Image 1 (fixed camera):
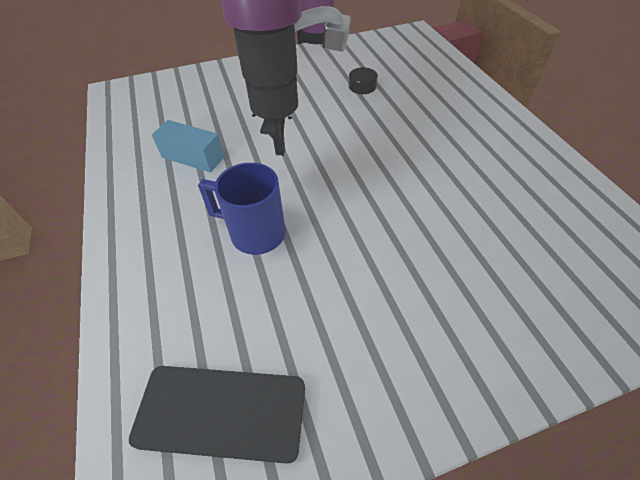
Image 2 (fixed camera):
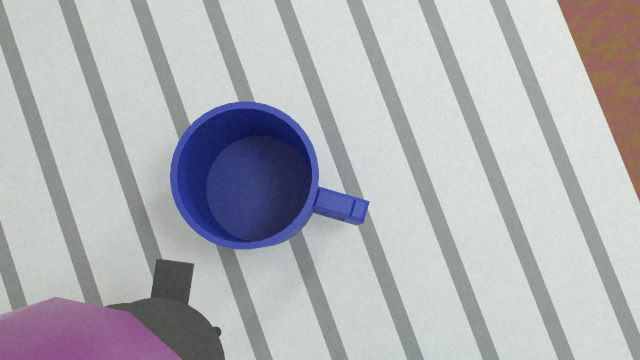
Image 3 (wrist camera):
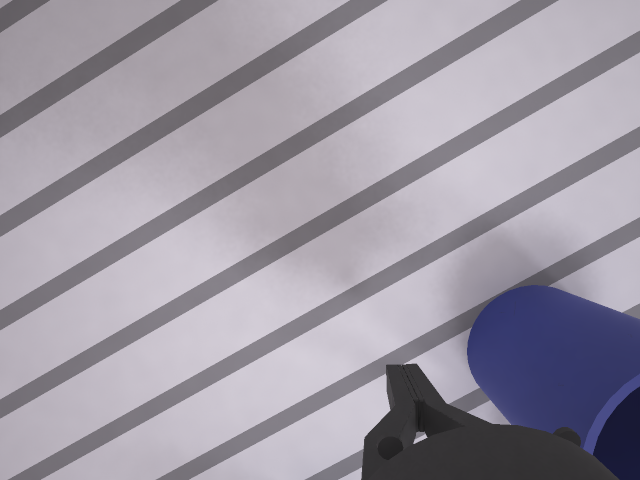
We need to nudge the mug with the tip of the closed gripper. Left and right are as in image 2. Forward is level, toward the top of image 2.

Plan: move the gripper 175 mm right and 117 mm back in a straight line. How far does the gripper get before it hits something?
All the way
